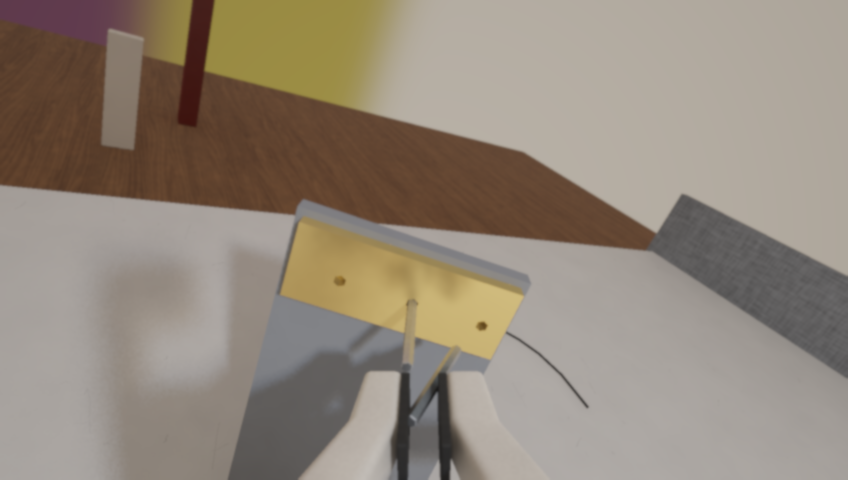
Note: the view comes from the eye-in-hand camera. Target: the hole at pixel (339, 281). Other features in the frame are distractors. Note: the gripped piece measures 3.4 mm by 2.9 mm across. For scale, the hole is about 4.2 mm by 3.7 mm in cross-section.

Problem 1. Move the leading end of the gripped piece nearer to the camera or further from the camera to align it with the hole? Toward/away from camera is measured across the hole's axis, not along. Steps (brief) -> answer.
Tip at [456, 349], hole at [339, 281]
Gap along the axis ≈ 15.2 mm
Pushed straight in, it lands at [454, 320]
Its miss has a component of 23.8 px further from the camera
Scale that way ≈ 2.61 px/mm
Offset = 23.8 / 2.61 = 9.1 mm
Final answer: Nearer

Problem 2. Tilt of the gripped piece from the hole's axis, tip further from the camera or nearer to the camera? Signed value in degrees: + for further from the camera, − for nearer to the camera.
4

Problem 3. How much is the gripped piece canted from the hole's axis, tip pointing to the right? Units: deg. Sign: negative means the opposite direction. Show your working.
Tip at [456, 349]
30 mm back along its center line: [418, 408]
If it were straight, that would be at [462, 427]
The difference has a component of 45.4 px to the left
At about 4.11 px/mm, that's 45.4 / 4.11 = 11.0 mm
Its rear end leans asin(11.0 / 30) = 22° that way, so its tip points to the right
Final answer: 22

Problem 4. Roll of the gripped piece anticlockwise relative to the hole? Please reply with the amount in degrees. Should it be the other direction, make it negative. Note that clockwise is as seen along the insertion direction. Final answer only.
20
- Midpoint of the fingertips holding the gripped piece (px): [423, 391]
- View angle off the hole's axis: 32 degrees
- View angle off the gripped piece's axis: 35 degrees
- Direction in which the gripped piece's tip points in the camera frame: [0.38, -0.27, 0.89]
